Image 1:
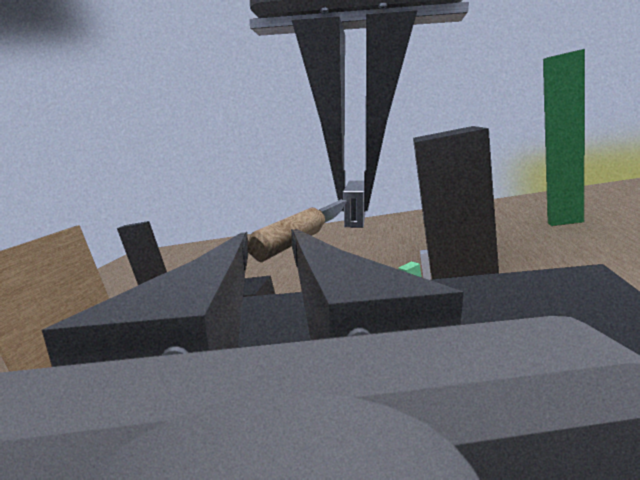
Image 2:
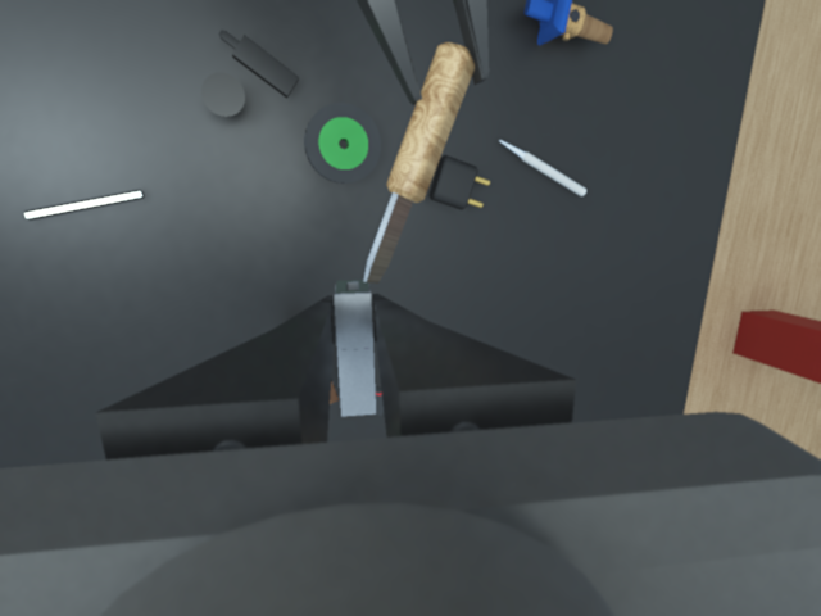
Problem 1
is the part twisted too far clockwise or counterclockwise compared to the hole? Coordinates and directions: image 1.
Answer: clockwise
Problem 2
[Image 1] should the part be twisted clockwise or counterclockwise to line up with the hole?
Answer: counterclockwise
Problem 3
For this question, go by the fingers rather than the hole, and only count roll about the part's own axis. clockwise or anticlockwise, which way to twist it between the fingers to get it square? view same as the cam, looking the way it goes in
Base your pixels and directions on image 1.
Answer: anticlockwise
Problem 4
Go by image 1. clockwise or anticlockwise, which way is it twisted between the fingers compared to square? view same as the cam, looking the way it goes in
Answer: clockwise
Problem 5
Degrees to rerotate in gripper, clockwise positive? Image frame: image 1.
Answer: -30°
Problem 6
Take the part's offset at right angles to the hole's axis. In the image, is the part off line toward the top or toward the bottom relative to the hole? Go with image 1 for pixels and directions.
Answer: Toward the top
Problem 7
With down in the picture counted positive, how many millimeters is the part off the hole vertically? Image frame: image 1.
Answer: -2.5 mm
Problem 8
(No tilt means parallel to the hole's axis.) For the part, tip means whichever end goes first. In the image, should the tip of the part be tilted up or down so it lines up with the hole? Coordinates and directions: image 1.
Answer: down
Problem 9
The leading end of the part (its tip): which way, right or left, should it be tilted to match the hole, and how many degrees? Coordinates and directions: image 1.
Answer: Left, 23°
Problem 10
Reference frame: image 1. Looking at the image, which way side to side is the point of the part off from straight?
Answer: Right
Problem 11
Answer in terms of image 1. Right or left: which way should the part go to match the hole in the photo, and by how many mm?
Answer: Right, 7.5 mm
